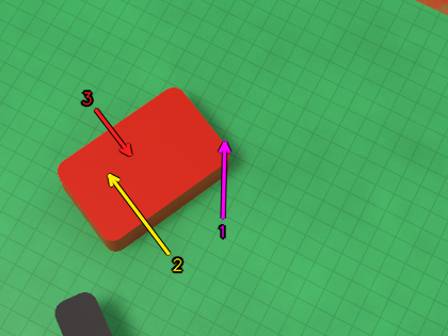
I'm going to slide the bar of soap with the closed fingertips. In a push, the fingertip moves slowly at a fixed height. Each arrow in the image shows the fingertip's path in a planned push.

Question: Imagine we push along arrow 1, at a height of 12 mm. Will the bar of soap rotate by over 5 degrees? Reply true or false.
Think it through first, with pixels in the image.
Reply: The push goes from (223, 217) to (224, 143).
In the image, it goes mostly up.
The center of mass is at (144, 169).
The push's line passes right of the center of mass.
Pushing up, right of the center of mass, turns it counterclockwise.
Answer: true
